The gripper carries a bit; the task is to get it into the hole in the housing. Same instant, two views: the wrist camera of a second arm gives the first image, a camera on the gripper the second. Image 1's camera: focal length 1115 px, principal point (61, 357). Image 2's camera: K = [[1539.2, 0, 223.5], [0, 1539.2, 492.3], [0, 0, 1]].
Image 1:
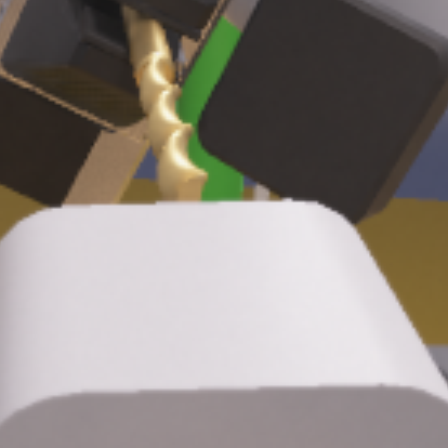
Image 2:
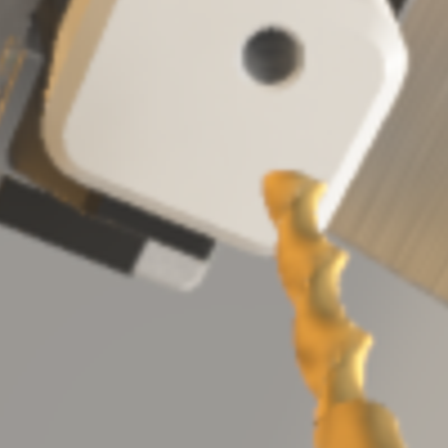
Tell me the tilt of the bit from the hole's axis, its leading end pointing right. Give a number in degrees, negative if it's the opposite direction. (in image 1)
-1
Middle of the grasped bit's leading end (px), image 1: (188, 201)
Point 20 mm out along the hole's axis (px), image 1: (210, 236)
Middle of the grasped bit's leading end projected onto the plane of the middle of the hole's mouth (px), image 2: (272, 74)
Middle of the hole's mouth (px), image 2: (270, 58)
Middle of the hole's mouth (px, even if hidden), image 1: (247, 348)
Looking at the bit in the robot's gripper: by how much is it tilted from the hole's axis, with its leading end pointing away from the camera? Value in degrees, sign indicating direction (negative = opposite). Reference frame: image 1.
1
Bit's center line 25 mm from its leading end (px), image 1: (164, 110)
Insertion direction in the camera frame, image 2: [-0.04, -0.55, 0.83]
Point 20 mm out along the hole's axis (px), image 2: (285, 137)
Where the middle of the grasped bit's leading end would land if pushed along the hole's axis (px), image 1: (230, 339)
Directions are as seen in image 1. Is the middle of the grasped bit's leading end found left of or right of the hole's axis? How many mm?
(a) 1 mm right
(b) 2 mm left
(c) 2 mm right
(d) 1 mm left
d
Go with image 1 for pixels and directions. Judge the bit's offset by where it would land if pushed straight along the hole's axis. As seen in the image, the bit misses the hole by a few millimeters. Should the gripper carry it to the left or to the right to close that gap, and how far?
To the right, 1 mm
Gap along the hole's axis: 26 mm
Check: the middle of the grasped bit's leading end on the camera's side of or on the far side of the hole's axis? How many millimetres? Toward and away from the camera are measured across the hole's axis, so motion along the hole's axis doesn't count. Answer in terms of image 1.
1 mm to the camera's side
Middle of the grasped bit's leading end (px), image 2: (292, 184)
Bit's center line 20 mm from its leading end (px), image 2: (321, 298)
